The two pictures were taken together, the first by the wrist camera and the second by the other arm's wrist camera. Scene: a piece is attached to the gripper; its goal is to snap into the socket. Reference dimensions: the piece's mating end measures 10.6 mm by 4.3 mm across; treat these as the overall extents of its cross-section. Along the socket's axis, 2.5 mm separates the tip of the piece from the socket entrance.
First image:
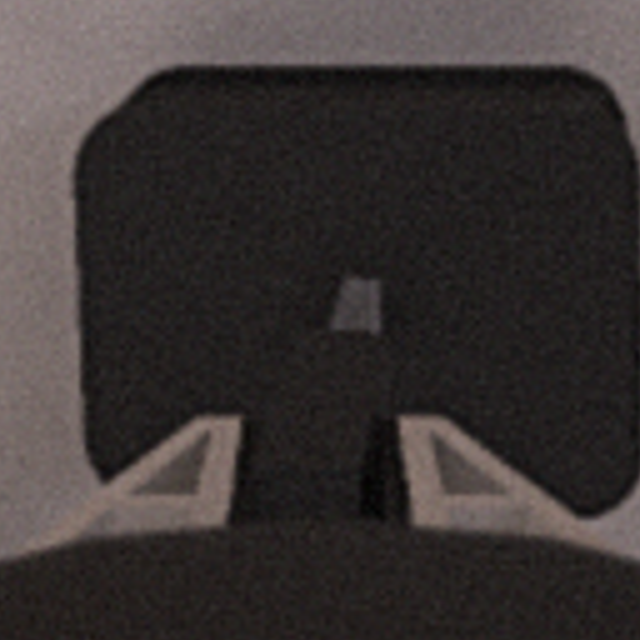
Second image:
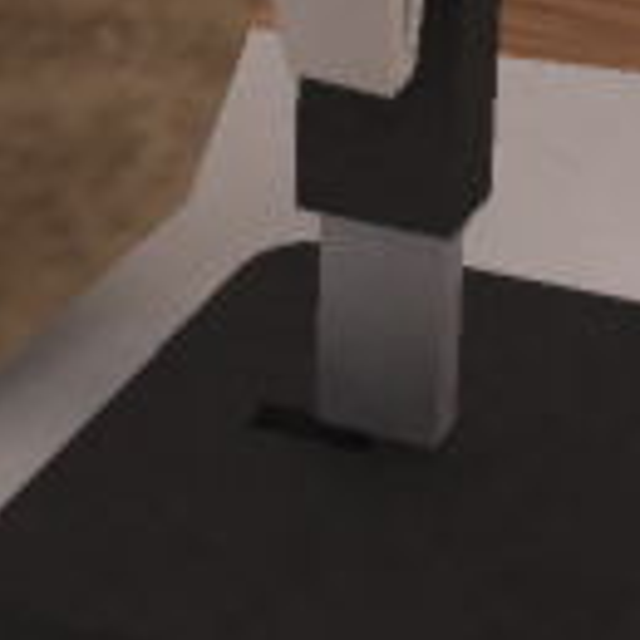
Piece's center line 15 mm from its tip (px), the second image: [391, 261]
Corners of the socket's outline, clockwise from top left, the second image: [266, 399], [384, 426], [364, 452], [244, 424]
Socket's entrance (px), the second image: [314, 425]
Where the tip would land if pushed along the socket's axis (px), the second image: [384, 449]
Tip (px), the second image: [385, 423]
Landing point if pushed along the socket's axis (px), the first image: [366, 313]

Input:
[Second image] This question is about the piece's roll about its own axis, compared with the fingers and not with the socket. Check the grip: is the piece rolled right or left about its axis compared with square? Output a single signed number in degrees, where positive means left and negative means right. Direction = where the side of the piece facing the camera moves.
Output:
0
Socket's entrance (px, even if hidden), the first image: [357, 369]
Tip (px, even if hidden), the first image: [364, 321]
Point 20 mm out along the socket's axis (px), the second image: [318, 212]
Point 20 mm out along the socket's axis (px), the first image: [339, 443]
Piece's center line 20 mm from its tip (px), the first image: [346, 390]

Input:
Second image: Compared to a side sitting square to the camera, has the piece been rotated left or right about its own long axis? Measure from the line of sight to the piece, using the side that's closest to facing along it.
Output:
Left
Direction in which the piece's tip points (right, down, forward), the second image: [0.00, 0.93, 0.37]

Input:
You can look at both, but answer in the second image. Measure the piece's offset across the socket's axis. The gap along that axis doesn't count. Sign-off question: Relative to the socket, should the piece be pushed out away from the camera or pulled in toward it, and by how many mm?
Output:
Out away from the camera, 3.5 mm

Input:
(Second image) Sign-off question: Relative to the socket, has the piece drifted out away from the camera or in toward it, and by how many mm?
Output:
In toward the camera, 3.5 mm
